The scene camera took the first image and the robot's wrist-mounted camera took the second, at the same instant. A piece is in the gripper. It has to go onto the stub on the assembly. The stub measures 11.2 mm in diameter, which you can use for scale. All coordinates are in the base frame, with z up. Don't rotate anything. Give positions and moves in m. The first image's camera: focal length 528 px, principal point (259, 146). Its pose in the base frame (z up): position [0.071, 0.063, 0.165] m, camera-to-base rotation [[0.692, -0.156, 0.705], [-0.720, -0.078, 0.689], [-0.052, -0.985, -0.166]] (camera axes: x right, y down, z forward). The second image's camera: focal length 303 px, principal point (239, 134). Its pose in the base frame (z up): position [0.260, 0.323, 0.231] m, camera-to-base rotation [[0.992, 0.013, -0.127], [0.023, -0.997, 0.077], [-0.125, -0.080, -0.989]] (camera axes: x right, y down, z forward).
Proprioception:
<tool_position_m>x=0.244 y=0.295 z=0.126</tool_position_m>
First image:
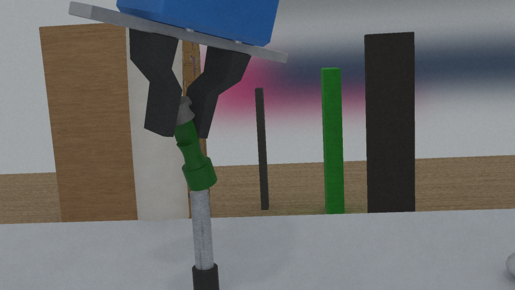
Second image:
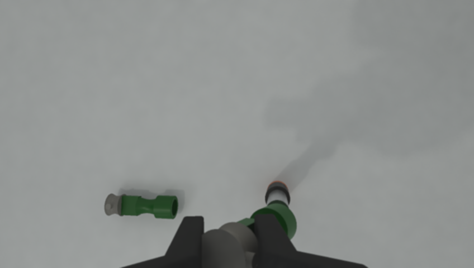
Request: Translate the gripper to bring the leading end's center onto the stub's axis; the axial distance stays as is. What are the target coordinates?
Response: x=0.244 y=0.299 z=0.126
